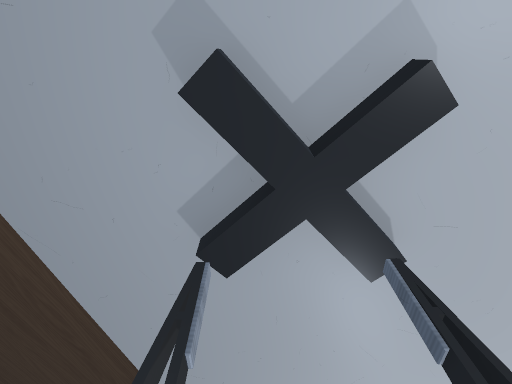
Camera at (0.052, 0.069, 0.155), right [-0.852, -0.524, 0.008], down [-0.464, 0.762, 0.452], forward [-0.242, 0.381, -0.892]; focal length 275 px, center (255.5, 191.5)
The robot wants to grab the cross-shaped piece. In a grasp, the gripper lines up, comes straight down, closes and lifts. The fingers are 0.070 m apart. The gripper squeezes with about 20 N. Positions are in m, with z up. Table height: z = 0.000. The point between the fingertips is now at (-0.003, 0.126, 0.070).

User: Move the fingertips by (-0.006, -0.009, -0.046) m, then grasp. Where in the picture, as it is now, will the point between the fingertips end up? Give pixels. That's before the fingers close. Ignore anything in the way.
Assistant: (303, 200)

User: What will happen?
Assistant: The fingers miss it, and close on air.

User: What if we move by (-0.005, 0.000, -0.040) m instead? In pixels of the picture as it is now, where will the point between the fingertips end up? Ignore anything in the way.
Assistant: (294, 219)

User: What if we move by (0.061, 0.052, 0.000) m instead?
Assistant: (108, 290)

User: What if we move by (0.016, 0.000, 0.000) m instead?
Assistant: (264, 250)

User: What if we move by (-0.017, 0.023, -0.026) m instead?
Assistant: (290, 274)

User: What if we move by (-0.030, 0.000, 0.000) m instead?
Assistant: (353, 293)

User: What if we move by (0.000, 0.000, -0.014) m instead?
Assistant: (293, 245)

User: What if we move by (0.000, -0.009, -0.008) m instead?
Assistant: (307, 239)

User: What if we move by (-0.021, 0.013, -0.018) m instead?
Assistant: (312, 275)
